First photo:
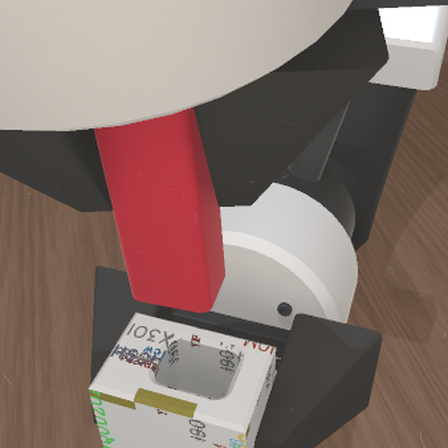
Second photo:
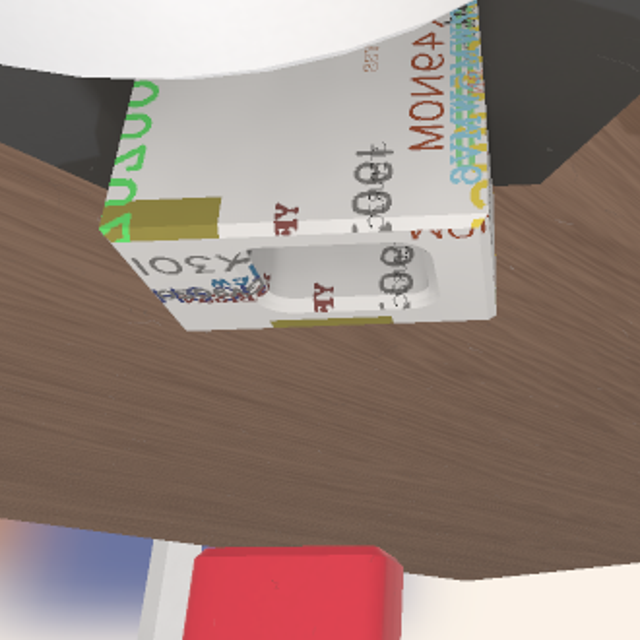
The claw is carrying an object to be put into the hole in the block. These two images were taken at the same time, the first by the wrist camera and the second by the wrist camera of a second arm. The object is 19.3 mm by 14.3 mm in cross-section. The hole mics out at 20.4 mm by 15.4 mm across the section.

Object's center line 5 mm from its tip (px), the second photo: [299, 607]
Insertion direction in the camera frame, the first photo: [-0.02, 0.79, 0.61]
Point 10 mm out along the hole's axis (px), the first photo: [195, 340]
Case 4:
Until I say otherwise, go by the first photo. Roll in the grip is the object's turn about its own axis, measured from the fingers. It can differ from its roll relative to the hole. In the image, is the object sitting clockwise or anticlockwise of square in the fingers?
clockwise
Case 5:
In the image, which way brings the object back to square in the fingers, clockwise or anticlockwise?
anticlockwise
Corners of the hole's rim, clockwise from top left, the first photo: [173, 333], [242, 351], [223, 398], [149, 377]
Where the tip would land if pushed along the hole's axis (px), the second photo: [326, 286]
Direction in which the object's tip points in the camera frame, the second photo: [0.00, -0.87, 0.49]
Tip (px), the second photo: [304, 554]
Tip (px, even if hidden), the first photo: [180, 286]
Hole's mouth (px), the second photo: [340, 280]
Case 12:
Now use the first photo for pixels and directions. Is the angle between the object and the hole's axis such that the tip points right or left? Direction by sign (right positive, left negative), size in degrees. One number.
2
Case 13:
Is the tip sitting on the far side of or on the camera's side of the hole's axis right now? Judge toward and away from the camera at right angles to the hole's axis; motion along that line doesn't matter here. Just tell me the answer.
Camera's side
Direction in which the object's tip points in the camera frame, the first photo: [0.01, 0.77, 0.64]
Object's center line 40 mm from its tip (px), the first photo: [158, 146]
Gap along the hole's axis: 30.4 mm
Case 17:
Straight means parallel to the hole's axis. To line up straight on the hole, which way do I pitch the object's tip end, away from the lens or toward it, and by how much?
Toward the lens, 2°
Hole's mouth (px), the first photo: [197, 364]
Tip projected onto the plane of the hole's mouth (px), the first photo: [187, 367]
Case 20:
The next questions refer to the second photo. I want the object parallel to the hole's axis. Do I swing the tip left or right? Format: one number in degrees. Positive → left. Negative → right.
1
